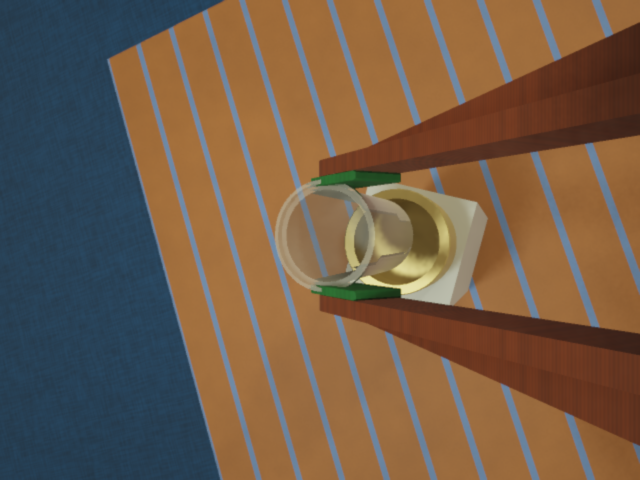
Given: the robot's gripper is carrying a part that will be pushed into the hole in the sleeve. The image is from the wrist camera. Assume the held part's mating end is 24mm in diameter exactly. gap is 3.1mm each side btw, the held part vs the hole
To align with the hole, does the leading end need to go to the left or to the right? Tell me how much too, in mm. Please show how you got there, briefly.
Leading end at (378, 235), hole at (395, 241)
Gap along the axis ≈ 12.3 mm
Pushed straight in, it lands at (385, 236)
Its miss has a component of 9.9 px to the left
Scale that way ≈ 2.85 px/mm
Offset = 9.9 / 2.85 = 3.5 mm
Answer: 3.5 mm right
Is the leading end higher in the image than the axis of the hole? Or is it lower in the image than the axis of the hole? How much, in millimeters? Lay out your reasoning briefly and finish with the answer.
Leading end at (378, 235), hole at (395, 241)
Gap along the axis ≈ 12.3 mm
Pushed straight in, it lands at (385, 236)
Its miss has a component of 5.6 px toward the top of the picture
Scale that way ≈ 2.88 px/mm
Offset = 5.6 / 2.88 = 1.9 mm
Answer: 1.9 mm higher
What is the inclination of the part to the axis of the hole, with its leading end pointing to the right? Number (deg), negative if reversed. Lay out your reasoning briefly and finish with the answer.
Leading end at (378, 235)
30 mm back along its center line: (338, 235)
If it were straight, that would be at (354, 233)
The difference has a component of 16.9 px to the left
At about 3.45 px/mm, that's 16.9 / 3.45 = 4.9 mm
Its tail end leans asin(4.9 / 30) = 9° that way, so its leading end points to the right
Answer: 9
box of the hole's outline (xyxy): [354, 198, 439, 285]
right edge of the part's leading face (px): (413, 235)
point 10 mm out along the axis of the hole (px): (390, 241)
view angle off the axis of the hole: 11 degrees
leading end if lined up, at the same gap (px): (388, 241)
